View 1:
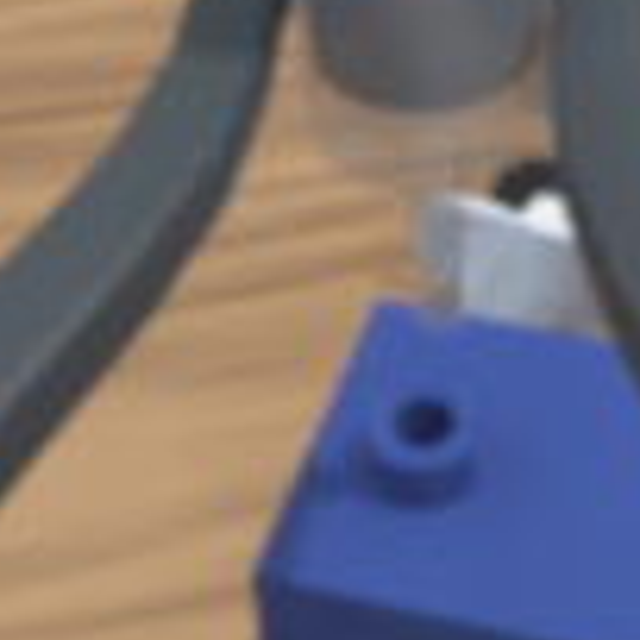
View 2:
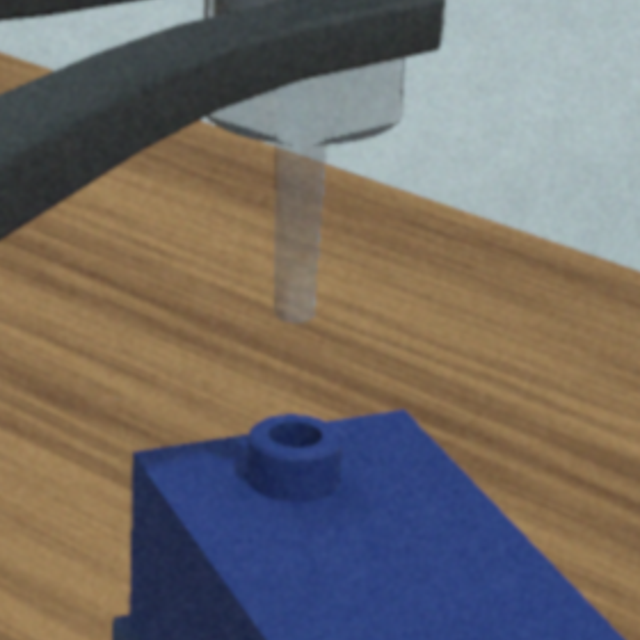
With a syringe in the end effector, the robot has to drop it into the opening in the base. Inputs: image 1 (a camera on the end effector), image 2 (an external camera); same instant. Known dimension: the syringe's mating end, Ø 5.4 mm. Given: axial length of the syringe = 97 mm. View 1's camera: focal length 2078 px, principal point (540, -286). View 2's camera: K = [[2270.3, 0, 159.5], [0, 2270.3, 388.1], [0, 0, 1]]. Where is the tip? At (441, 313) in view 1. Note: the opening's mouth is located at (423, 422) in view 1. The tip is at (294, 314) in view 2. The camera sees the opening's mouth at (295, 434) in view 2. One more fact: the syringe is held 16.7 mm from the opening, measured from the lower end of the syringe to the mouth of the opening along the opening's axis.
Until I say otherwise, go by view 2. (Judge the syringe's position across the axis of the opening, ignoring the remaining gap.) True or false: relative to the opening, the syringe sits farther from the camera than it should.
False
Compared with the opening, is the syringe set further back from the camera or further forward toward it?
Further forward
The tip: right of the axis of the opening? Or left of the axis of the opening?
left
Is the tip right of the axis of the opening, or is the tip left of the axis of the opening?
left
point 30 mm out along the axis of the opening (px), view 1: (409, 173)
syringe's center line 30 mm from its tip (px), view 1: (426, 42)
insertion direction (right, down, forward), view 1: [0.01, 0.87, 0.49]
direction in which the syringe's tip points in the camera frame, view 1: [0.02, 0.87, 0.50]
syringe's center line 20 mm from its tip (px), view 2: (301, 139)
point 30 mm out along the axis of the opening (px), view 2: (309, 185)
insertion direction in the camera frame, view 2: [-0.02, 0.89, 0.46]
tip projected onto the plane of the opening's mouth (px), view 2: (286, 450)
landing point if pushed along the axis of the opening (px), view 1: (448, 448)
